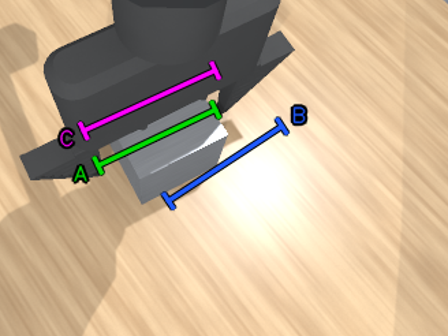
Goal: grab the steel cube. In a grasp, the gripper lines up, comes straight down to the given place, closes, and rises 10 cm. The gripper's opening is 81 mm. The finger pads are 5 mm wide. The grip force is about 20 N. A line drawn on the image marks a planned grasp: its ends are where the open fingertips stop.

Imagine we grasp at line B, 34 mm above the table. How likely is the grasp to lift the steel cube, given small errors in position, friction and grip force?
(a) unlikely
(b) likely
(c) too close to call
a
